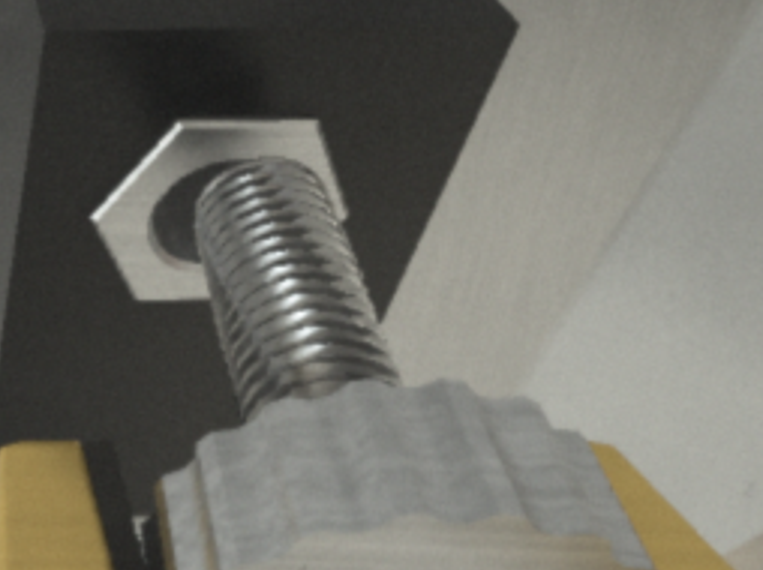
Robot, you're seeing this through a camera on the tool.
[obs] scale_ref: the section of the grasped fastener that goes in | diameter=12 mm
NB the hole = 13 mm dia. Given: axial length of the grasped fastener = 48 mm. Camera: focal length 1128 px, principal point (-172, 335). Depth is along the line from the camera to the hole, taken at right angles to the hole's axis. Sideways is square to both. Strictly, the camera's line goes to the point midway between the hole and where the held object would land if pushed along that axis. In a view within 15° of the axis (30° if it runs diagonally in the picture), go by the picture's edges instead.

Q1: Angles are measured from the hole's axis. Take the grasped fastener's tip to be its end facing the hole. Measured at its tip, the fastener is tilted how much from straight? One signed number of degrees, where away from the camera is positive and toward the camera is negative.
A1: +5°
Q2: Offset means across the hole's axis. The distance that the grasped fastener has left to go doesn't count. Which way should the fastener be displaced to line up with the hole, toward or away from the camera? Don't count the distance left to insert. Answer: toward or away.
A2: away
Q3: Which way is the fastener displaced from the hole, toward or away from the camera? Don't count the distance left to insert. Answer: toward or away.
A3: toward
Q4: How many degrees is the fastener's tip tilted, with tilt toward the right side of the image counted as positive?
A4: 5°
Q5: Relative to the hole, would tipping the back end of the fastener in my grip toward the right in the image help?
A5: Yes
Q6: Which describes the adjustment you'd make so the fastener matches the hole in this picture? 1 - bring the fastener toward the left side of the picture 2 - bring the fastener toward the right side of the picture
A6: 1
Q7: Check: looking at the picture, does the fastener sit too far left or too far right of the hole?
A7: Too far right
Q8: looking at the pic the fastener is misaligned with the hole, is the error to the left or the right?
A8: to the right
